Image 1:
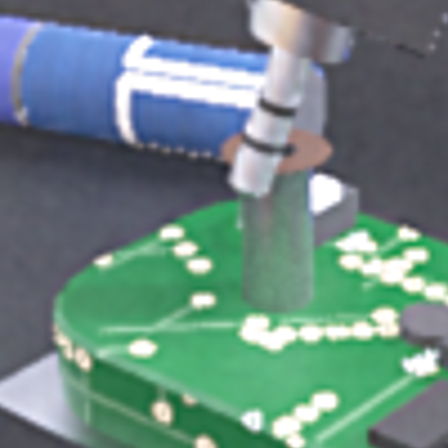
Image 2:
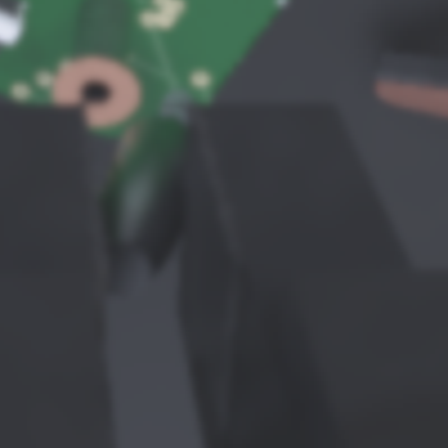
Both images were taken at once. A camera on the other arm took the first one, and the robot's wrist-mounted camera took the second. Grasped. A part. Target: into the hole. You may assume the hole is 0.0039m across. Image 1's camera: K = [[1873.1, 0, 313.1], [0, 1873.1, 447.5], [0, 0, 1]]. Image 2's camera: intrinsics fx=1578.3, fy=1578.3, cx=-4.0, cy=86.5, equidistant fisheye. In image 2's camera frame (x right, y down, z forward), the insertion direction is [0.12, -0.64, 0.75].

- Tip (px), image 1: (247, 189)
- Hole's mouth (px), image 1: (276, 150)
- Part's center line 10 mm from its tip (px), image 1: (283, 83)
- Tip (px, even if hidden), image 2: (180, 102)
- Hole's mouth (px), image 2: (96, 92)
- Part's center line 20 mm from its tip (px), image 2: (153, 177)
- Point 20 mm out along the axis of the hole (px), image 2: (81, 216)
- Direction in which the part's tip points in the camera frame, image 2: [0.24, -0.37, 0.89]
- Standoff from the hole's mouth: 1 mm
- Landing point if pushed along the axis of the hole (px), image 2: (180, 98)
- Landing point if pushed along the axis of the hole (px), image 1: (247, 195)

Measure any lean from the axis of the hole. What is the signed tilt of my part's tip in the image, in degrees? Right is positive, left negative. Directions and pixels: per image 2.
7°

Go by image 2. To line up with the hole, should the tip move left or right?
Left

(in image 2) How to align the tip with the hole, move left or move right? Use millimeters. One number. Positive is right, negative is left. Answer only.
-10

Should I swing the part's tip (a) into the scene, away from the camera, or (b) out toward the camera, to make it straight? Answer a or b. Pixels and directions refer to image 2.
b

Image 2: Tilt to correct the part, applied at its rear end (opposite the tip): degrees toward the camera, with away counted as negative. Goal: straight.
-17°

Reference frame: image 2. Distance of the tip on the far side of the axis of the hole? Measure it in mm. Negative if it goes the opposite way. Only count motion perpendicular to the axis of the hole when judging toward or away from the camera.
0

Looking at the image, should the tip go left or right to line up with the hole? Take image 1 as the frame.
Right

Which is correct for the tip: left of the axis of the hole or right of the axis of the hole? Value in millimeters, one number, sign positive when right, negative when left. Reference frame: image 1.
-3
